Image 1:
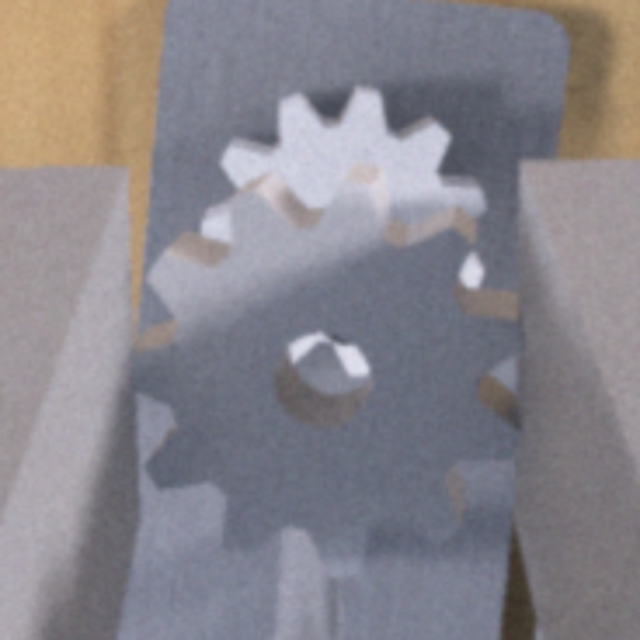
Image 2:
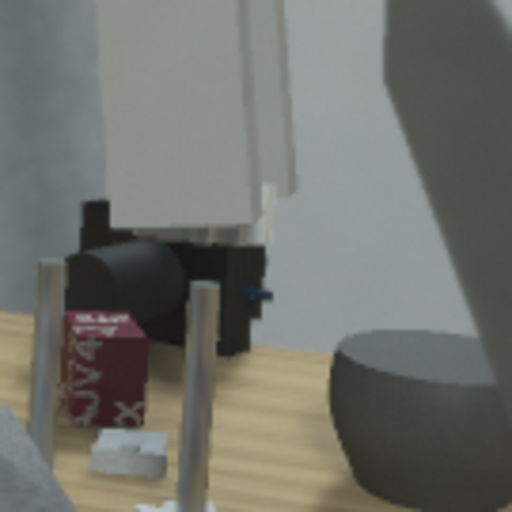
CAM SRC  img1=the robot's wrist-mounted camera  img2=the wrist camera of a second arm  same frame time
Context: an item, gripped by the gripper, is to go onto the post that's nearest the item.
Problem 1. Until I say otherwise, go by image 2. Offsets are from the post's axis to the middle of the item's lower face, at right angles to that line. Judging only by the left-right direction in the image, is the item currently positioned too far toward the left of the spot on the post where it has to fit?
Yes
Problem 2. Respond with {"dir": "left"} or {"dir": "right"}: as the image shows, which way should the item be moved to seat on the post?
{"dir": "right"}
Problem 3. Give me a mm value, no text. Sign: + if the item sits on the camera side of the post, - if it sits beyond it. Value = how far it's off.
-1.4
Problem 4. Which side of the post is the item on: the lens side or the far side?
the far side
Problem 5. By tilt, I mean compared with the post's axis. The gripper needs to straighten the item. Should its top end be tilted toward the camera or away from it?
toward
